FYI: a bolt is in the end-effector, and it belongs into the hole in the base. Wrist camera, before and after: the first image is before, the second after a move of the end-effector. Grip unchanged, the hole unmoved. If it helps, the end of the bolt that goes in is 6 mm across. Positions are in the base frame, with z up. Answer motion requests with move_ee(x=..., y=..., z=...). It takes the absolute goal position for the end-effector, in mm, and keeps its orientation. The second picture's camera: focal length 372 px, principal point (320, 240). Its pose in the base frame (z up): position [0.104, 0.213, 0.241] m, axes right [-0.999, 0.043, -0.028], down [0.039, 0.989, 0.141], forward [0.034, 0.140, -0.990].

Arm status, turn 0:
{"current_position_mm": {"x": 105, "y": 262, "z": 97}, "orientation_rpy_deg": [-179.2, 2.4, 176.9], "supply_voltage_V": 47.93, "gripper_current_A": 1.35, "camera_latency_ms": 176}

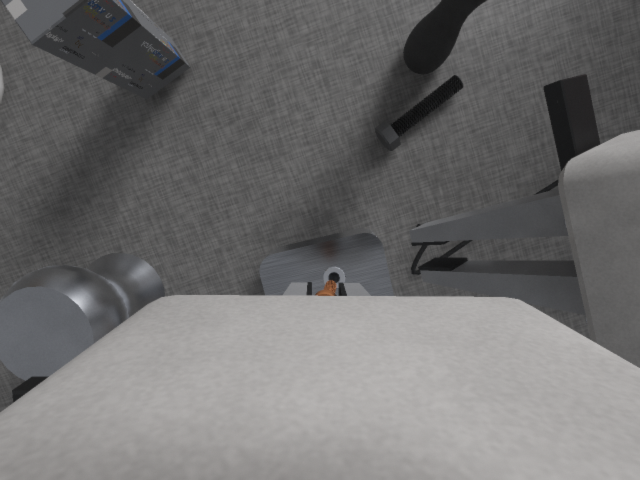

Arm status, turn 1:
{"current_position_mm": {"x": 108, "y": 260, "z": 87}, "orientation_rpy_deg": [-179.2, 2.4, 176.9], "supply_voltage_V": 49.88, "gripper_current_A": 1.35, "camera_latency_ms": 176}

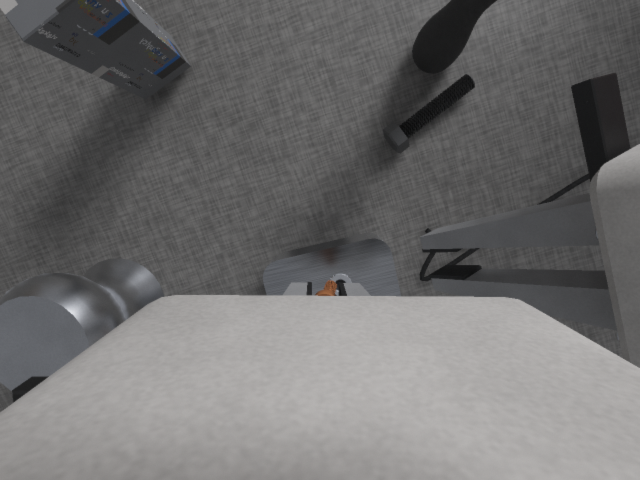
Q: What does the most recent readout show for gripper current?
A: 1.35 A
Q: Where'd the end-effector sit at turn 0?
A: {"x": 105, "y": 262, "z": 97}
